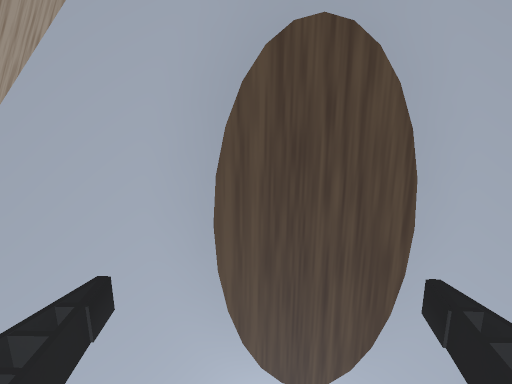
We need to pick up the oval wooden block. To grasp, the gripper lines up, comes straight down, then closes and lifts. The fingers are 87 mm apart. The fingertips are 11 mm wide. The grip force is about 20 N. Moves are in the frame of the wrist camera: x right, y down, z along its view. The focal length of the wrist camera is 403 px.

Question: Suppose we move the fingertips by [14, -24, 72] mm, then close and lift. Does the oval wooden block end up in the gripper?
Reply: No

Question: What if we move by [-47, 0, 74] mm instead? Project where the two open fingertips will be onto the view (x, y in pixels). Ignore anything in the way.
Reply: [68, 253] and [254, 254]

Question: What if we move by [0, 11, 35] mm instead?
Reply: [146, 298] and [383, 300]

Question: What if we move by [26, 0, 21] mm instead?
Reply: [211, 277] and [475, 279]

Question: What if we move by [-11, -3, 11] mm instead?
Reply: [90, 275] and [371, 278]
